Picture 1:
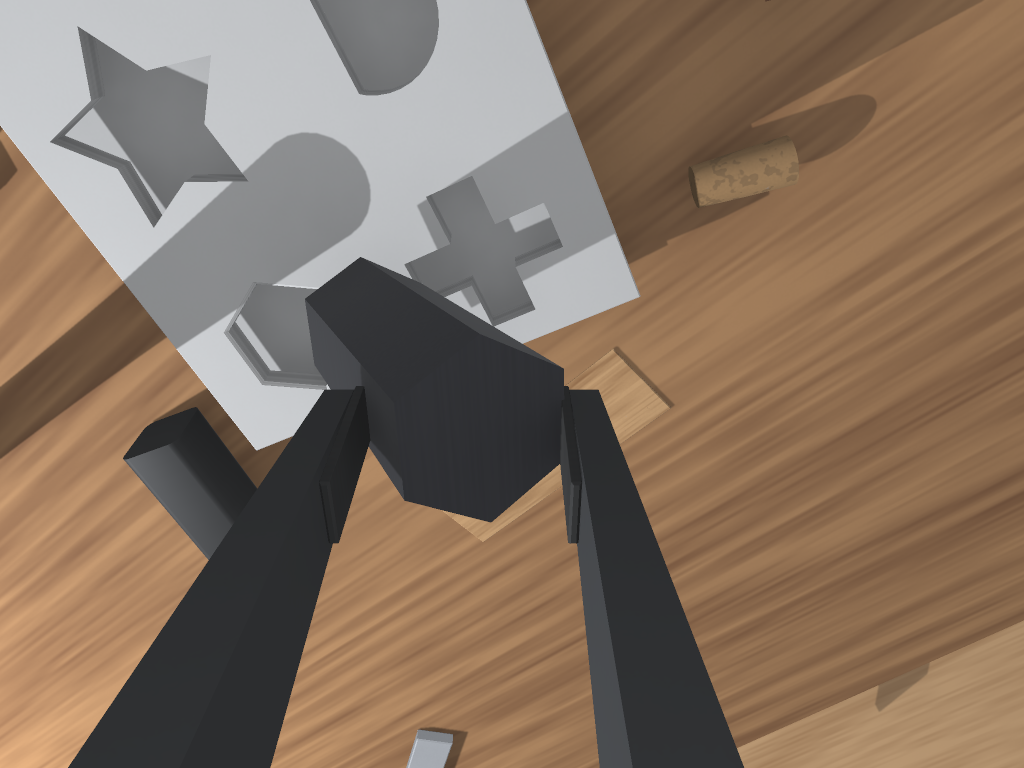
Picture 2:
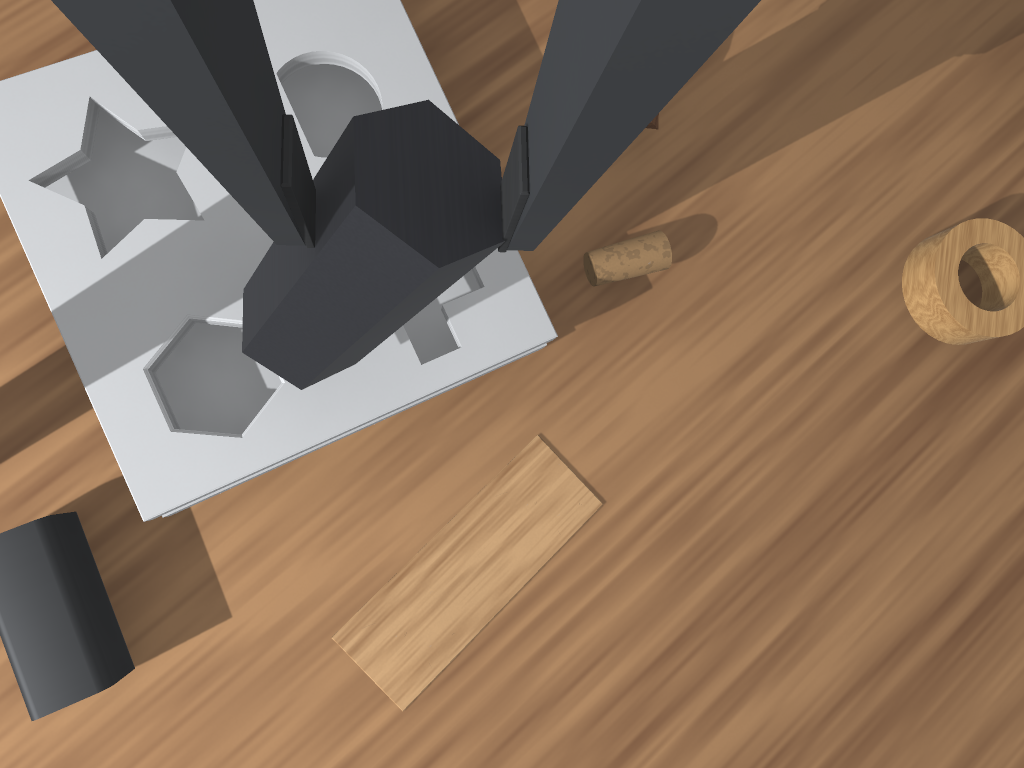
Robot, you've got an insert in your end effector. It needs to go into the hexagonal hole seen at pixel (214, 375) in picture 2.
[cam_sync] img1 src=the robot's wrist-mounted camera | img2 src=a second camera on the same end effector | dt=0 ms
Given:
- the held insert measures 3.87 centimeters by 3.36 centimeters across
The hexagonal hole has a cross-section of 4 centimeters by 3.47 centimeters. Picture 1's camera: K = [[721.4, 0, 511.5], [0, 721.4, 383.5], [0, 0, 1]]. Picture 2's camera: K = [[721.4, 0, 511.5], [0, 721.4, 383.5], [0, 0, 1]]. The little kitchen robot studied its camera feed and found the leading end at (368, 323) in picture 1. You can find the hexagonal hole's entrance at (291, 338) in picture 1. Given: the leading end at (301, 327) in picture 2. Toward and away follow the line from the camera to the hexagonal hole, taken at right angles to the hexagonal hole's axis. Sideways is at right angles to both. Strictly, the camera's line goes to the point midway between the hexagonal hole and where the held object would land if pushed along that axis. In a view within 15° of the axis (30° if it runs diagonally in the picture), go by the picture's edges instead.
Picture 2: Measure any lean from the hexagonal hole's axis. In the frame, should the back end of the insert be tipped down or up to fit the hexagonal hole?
down
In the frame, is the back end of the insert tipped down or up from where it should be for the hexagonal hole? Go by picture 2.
up
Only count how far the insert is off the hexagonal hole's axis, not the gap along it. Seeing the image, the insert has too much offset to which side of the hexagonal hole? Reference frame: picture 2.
The right
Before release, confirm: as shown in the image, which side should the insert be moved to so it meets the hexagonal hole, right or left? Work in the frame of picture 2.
Left
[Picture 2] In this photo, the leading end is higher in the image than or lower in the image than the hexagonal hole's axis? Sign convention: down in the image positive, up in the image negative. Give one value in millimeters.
-13
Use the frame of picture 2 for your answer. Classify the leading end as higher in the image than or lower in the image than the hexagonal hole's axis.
Higher
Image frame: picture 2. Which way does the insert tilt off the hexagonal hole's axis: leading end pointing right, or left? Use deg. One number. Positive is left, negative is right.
23.9
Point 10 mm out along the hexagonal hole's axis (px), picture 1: (283, 353)
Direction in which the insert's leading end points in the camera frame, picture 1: [-0.42, -0.31, 0.85]
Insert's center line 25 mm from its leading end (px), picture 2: (329, 296)
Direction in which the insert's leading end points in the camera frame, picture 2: [-0.54, 0.28, 0.79]
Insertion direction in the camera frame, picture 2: [-0.15, 0.11, 0.98]
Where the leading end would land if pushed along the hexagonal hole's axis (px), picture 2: (307, 336)
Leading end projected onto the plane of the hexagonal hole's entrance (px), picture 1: (375, 301)
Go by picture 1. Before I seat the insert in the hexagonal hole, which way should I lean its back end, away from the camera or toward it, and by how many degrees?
Away from the camera, by 21.4 degrees.
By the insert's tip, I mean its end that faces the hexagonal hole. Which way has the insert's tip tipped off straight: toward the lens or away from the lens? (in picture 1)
Away from the lens, by 21.4°.
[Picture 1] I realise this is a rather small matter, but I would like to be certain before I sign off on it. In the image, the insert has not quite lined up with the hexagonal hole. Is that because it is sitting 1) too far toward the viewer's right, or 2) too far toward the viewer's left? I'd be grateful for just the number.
1
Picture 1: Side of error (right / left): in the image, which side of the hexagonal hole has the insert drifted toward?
Right
